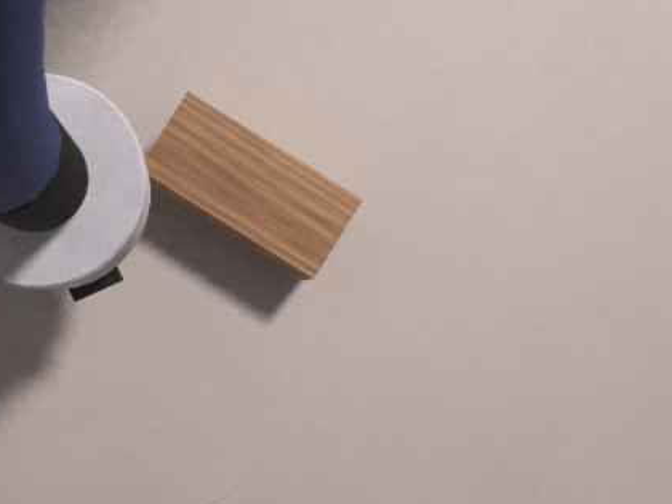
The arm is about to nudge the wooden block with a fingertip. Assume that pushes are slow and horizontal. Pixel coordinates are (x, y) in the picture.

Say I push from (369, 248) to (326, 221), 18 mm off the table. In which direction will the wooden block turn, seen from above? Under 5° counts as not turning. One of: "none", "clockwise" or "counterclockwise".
none
